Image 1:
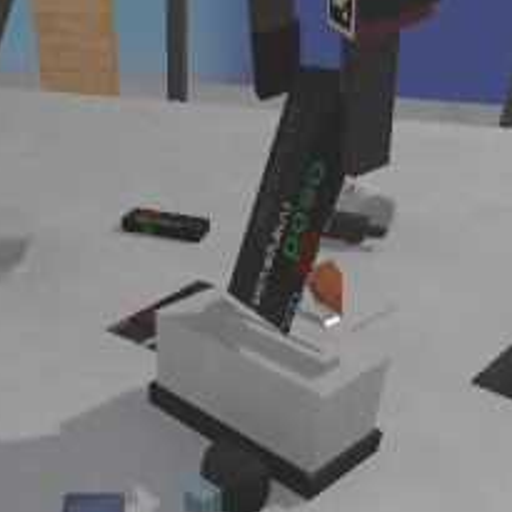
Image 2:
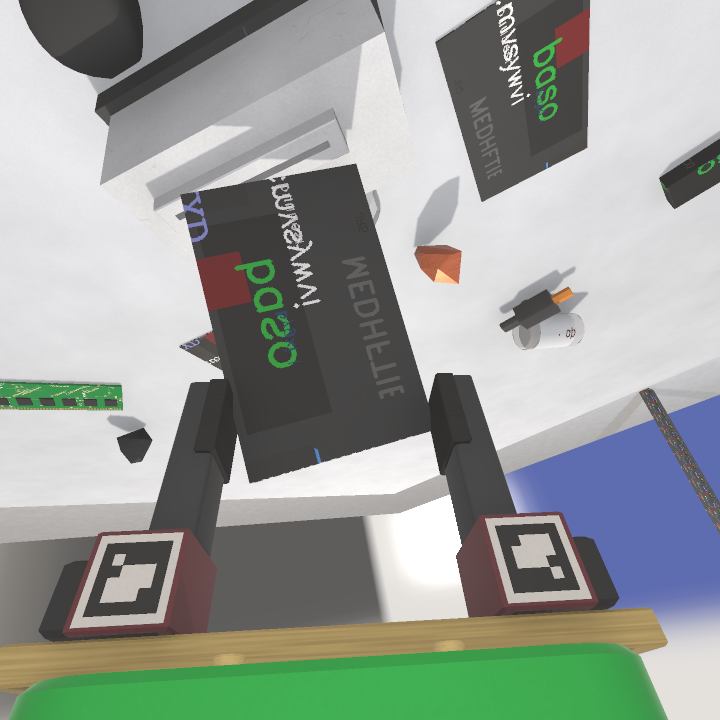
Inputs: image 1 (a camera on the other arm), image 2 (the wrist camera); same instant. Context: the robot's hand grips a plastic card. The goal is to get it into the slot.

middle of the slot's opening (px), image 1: x=269, y=327
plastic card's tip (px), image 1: x=255, y=312
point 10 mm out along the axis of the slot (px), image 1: x=271, y=304
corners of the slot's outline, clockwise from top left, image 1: x=219, y=305, x=223, y=304, x=324, y=351, x=321, y=353
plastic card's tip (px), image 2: x=271, y=178
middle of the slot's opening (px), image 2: x=249, y=182
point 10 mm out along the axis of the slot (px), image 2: x=251, y=204
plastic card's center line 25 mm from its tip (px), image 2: x=291, y=254
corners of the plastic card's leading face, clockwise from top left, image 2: x=184, y=193, x=351, y=163, x=351, y=165, x=185, y=195
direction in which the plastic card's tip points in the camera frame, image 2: [-0.27, -0.96, 0.12]
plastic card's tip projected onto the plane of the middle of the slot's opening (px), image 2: x=270, y=170
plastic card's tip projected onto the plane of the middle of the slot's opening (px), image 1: x=254, y=321
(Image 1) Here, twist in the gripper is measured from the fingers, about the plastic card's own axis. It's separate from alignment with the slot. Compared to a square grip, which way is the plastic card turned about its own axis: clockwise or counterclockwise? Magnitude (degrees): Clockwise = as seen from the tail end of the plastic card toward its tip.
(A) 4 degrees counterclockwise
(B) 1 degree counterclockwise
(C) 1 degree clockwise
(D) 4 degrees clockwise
D
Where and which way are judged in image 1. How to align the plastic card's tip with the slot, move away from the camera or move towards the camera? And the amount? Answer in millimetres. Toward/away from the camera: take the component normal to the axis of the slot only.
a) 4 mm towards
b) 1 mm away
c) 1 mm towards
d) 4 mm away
a
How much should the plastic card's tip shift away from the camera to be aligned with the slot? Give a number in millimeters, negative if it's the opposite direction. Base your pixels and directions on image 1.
-4
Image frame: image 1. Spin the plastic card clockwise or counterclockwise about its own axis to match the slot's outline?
counterclockwise
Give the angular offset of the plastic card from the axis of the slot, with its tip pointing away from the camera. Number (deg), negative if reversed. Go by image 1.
-15
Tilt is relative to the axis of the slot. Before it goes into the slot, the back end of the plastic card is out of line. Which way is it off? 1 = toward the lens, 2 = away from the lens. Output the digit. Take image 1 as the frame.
2
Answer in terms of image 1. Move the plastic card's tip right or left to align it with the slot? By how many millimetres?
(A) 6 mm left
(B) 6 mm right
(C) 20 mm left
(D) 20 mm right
B
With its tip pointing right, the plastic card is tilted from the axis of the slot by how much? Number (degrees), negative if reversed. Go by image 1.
-14
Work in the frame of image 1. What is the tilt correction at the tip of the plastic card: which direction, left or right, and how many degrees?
Right, 14°
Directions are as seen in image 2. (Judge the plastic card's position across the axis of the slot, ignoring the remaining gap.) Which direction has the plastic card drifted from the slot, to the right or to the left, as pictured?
It has drifted to the right.
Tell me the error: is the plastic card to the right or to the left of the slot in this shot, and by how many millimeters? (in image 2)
To the right, 7 millimeters
